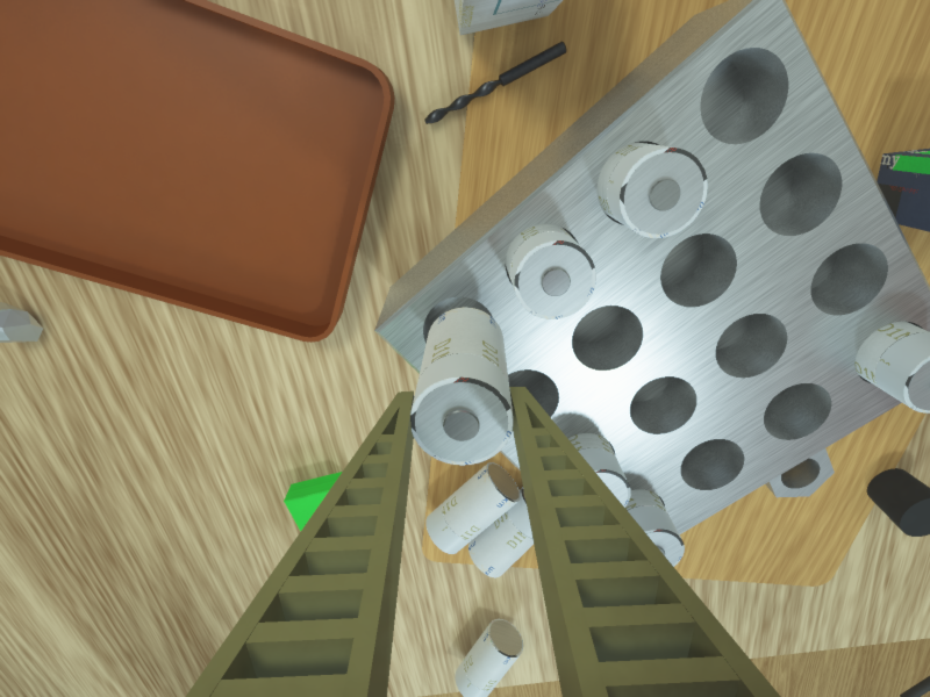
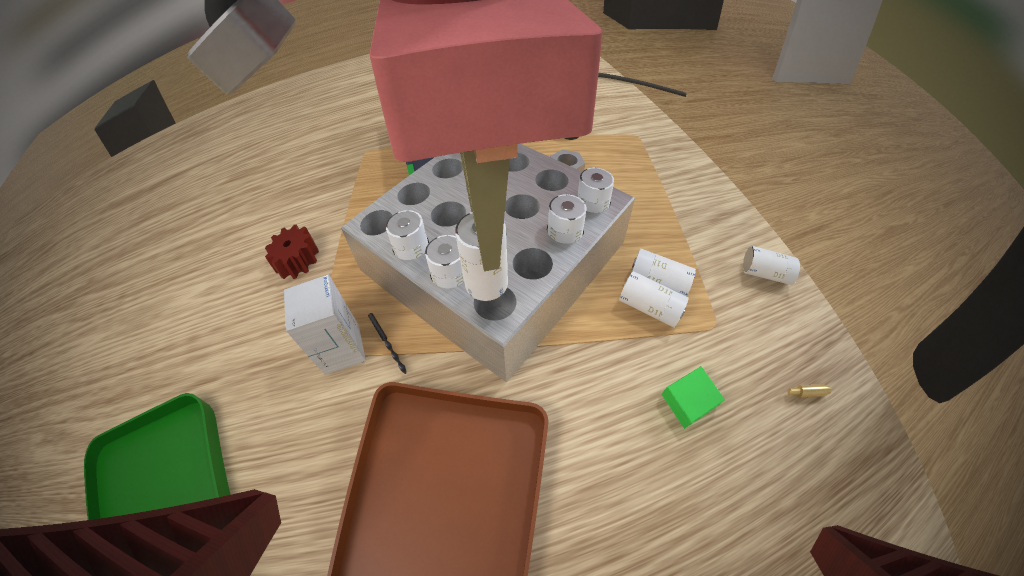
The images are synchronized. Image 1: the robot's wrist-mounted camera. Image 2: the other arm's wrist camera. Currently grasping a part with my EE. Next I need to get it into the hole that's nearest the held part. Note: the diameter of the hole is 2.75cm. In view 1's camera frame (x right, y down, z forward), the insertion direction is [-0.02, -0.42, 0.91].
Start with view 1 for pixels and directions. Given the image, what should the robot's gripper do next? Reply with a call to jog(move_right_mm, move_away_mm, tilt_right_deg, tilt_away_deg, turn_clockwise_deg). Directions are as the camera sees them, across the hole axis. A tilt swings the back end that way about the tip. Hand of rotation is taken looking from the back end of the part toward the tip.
jog(-2.0, 3.8, 2, 0, 0)
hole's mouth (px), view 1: (459, 331)
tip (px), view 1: (465, 343)
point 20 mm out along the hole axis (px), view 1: (460, 353)
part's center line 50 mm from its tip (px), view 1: (461, 423)
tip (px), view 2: (486, 282)
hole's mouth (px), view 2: (495, 302)
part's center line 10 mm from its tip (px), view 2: (485, 273)
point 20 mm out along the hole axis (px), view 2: (493, 283)
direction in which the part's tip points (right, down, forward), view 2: [0.01, 0.54, 0.84]
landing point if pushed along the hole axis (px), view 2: (488, 300)
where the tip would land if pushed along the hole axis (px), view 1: (464, 321)

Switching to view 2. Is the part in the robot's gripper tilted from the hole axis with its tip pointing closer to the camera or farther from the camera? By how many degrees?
farther, 2°

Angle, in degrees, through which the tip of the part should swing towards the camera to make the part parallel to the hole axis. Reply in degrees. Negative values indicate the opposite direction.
2
